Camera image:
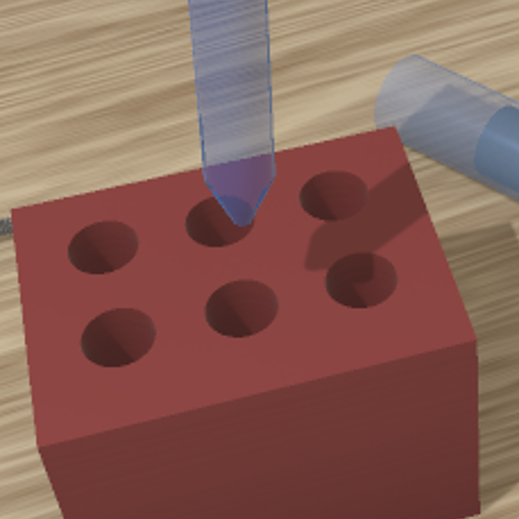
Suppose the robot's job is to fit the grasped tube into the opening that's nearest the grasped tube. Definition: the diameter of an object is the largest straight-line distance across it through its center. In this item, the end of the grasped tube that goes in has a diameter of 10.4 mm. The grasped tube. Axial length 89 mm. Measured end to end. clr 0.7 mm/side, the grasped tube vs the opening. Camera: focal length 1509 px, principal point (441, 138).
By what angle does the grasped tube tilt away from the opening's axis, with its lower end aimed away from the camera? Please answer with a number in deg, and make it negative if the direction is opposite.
-3

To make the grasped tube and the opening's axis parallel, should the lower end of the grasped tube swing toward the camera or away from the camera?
Away

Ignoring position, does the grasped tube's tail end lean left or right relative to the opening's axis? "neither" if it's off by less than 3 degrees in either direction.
Right

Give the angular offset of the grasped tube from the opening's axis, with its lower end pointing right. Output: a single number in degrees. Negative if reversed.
-5

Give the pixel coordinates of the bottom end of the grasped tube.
(242, 220)

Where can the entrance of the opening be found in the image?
(241, 308)

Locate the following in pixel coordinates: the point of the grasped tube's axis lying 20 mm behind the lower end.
(235, 117)

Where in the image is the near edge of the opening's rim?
(246, 336)

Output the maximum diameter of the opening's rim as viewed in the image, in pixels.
74

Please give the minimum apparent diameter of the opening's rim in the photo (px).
56

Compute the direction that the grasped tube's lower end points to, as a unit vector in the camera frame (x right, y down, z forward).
[-0.04, 0.76, 0.65]

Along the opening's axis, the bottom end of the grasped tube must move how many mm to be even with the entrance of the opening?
19.9 mm

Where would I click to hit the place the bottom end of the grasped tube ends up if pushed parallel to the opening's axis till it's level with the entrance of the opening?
(257, 304)
